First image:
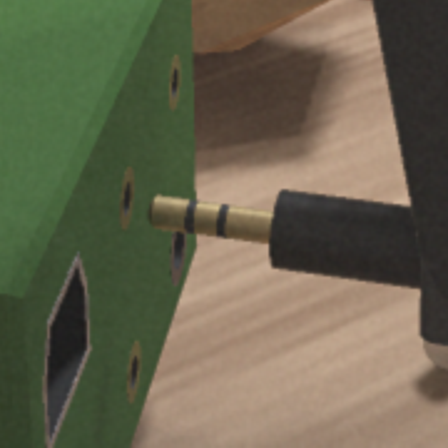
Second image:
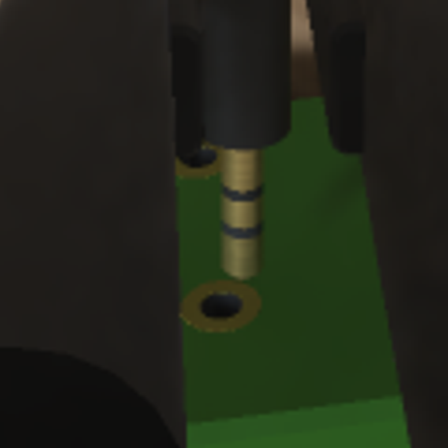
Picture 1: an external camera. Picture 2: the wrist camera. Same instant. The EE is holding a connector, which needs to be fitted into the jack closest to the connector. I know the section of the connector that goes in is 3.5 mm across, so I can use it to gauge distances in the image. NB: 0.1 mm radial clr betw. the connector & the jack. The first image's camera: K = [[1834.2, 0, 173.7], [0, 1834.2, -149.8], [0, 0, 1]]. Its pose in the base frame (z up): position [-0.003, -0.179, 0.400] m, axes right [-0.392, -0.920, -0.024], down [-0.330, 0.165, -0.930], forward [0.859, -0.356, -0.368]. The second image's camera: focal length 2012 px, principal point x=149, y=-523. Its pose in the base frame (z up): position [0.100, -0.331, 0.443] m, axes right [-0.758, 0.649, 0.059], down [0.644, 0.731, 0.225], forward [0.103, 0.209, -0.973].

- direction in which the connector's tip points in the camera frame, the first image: [-0.96, -0.08, 0.28]
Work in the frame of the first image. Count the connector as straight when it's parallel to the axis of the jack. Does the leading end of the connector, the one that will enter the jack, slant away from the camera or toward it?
away
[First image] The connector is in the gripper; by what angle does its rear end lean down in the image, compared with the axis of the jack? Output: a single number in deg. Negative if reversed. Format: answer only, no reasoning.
2
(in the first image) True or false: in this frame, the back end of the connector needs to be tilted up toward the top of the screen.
True
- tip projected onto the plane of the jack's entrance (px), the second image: x=246, y=303
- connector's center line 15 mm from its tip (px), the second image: x=241, y=112
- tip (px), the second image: x=242, y=270
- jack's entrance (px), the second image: x=221, y=305
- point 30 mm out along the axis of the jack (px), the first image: x=403, y=223
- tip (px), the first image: x=151, y=211
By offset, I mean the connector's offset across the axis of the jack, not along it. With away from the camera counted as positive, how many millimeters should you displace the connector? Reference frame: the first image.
1.9 mm
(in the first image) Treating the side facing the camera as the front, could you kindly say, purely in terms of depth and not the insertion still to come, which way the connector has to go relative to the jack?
Toward the back
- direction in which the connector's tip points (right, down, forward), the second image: [0.02, 0.97, 0.23]
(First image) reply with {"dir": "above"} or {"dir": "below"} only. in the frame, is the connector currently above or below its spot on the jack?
{"dir": "below"}
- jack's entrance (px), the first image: x=126, y=198
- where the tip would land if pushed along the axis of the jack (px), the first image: x=122, y=208
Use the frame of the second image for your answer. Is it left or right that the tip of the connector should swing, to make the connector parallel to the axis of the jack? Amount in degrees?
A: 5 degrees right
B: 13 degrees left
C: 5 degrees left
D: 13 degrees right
A
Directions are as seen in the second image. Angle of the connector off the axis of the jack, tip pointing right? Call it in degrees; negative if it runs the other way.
-5
